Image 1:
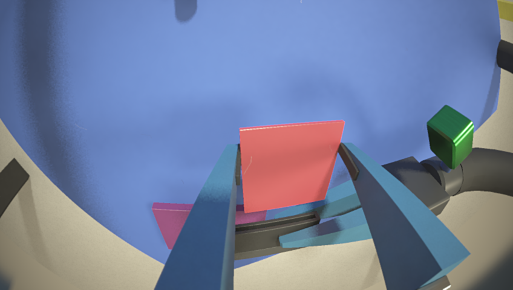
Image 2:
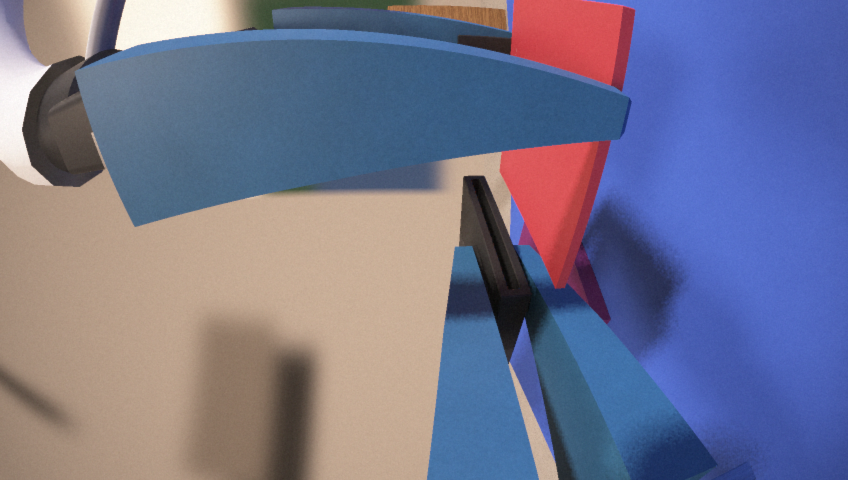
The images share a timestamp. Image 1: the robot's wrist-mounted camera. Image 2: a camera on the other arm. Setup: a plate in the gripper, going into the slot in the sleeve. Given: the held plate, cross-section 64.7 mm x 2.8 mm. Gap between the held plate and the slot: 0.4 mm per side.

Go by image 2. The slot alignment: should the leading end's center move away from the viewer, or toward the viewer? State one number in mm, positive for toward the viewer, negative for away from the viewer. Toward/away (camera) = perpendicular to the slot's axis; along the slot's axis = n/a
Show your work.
Image 2: leading end at (526, 217), slot at (491, 222)
Image 1: leading end at (286, 205), slot at (275, 223)
Let g be the gap along the axis, d the offset away from image 2's camera, and s the offset to the right in image 2
s ≈ 11.9 mm
In image 2 it looks 3.2 mm out along the axis: 0.81 g + 0.58 d - 0.03 s = 3.2
In image 1 it looks 6.3 mm across the axis (right is positive): -1.0 d + 0.02 s = 6.3
Solving: g = 8.7 mm, d = -6.1 mm
Answer: -6.1

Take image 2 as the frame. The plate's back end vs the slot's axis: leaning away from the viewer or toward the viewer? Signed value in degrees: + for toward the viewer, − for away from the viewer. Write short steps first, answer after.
Leading end at (526, 217)
50 mm back along its center line: (550, 67)
If it were straight, that would be at (550, 67)
The difference has a component of 0.0 px away from the viewer
At about 0.63 px/mm, that's 0.0 / 0.63 = 0.0 mm
Its back end leans asin(0.0 / 50) = 0° that way
Answer: 0

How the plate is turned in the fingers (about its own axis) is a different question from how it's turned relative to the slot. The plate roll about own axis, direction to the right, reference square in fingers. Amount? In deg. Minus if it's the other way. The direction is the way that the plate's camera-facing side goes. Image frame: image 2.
9

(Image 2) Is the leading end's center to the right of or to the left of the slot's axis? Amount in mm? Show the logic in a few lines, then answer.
Leading end at (526, 217), slot at (491, 222)
Gap along the axis ≈ 8.8 mm
Pushed straight in, it lands at (522, 238)
Its miss has a component of 32.9 px to the right
Scale that way ≈ 2.78 px/mm
Offset = 32.9 / 2.78 = 11.8 mm
Answer: Right, 11.8 mm
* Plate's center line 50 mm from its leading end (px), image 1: (293, 152)
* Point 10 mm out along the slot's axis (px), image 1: (276, 215)
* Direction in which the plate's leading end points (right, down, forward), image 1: [0.00, 0.83, 0.55]
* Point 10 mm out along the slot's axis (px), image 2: (494, 199)
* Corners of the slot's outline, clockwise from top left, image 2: (471, 178), (479, 178), (520, 287), (508, 288)
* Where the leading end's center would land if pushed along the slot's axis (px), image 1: (285, 212)

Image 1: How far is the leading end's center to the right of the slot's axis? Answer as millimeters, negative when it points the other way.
6.0

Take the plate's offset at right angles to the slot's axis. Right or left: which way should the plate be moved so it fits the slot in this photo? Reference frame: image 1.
left
